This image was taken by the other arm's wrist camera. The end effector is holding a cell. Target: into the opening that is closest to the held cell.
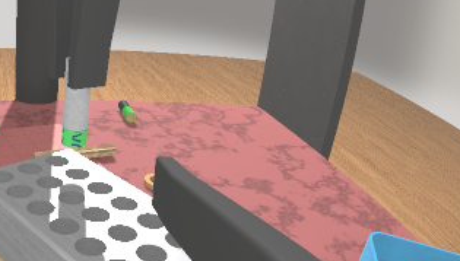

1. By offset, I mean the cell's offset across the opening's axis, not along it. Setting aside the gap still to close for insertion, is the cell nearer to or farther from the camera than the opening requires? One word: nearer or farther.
farther
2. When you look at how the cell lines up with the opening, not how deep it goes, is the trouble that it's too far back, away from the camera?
Yes
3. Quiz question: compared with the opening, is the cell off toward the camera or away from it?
Away from it
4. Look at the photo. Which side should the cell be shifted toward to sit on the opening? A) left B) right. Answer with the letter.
B
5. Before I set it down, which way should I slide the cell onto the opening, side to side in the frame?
Right
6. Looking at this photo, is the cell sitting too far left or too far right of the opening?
It's sitting too far left.
